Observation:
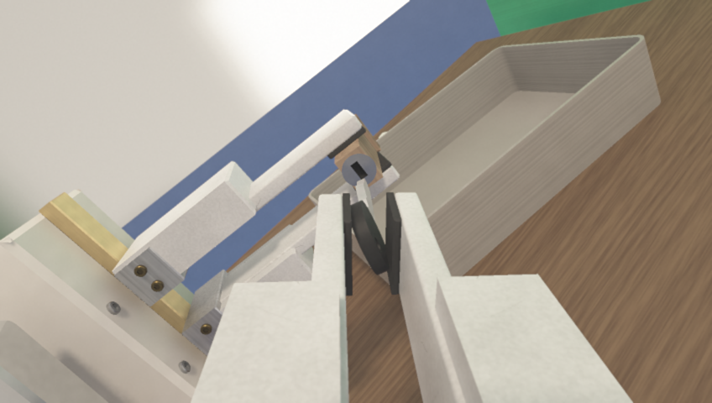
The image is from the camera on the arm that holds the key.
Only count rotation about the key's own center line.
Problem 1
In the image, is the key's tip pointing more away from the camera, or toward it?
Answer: away

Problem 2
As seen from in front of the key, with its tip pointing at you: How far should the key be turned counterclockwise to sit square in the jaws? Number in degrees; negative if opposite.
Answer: 25

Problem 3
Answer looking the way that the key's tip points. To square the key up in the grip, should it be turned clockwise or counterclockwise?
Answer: clockwise
